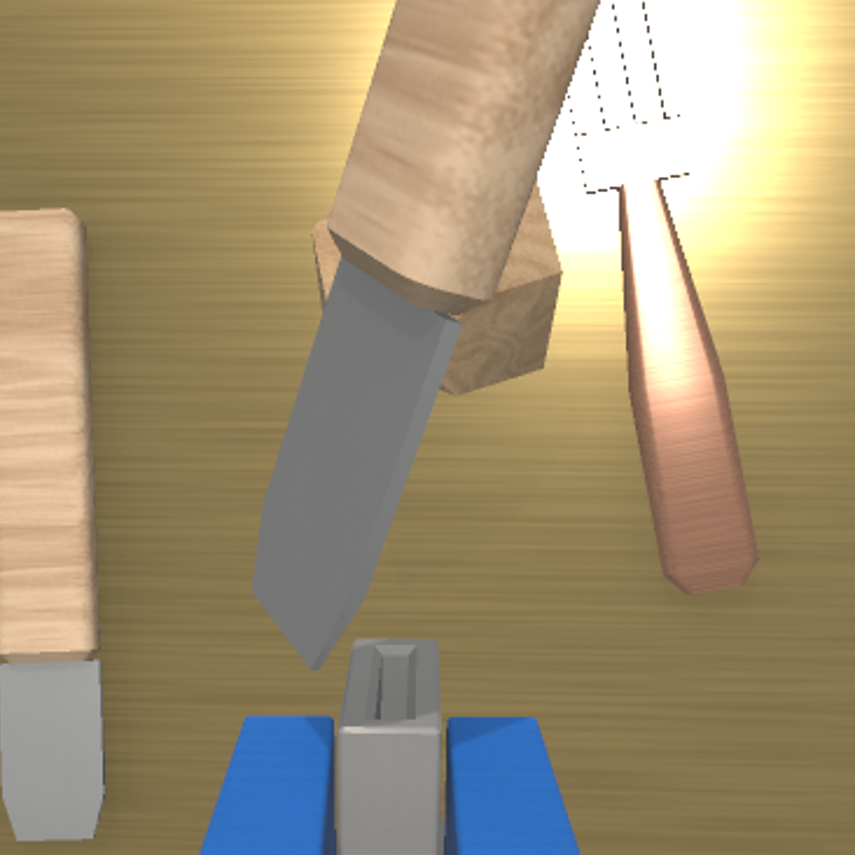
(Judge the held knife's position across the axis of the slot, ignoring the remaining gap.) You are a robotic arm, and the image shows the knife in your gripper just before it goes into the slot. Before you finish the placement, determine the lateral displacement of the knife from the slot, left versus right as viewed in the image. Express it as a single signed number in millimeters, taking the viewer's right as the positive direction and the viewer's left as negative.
-10 mm

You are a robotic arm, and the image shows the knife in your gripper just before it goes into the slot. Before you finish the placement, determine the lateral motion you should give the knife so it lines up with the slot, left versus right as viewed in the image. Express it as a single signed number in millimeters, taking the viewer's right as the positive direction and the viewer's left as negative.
+10 mm

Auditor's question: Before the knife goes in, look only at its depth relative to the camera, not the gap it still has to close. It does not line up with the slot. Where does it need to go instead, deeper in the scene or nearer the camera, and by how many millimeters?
Deeper in the scene, 10 mm

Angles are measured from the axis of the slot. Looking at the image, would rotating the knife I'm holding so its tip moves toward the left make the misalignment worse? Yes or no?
Yes

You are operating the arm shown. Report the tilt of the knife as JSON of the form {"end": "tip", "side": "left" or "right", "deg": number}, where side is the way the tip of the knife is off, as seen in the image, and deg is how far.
{"end": "tip", "side": "left", "deg": 18}

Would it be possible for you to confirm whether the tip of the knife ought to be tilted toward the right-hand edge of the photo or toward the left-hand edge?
It ought to be tilted toward the right-hand edge.

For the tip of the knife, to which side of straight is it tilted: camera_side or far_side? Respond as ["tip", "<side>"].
["tip", "far_side"]

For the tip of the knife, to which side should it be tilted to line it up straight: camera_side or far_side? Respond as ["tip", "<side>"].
["tip", "camera_side"]

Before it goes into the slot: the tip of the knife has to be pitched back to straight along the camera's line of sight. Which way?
Toward the lens

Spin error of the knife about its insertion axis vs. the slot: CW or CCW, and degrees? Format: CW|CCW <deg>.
CCW 31

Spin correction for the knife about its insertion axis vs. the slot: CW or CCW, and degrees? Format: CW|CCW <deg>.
CW 31

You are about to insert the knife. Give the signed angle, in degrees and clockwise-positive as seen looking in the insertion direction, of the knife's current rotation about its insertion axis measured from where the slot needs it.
-31°
